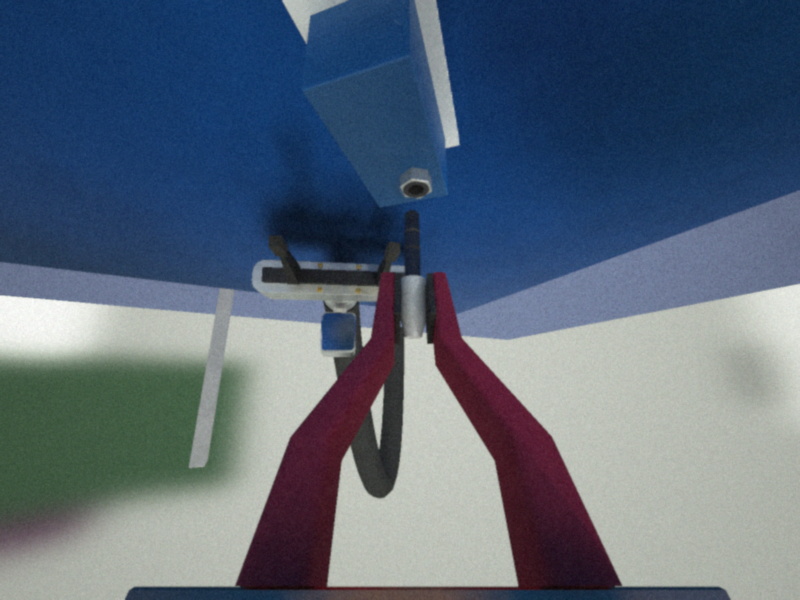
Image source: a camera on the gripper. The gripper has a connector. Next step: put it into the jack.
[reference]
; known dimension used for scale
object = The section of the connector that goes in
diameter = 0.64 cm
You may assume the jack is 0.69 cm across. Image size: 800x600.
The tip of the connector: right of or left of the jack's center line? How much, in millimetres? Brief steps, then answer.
Tip at (411,212), jack at (416,189)
Gap along the axis ≈ 11.3 mm
Pushed straight in, it lands at (411,189)
Its miss has a component of 4.4 px left
Scale that way ≈ 2.32 px/mm
Offset = 4.4 / 2.32 = 1.9 mm
=> 1.9 mm left
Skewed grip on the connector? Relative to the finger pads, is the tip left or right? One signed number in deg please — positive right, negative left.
0
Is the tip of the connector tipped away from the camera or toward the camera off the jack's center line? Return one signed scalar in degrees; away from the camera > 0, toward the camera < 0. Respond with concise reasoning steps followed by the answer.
If it were straight, the connector would be seen about 58° from end-on
It's seen about 58° from end-on
Its tail end leans 58 - 58 = 0°
=> 0
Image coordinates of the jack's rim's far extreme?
(416,194)
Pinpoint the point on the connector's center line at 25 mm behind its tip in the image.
(412,268)
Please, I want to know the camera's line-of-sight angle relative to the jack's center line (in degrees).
54
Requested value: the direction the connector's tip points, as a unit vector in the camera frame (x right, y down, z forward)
[0.00, -0.96, 0.28]
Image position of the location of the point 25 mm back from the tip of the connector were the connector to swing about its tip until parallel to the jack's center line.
(412,268)
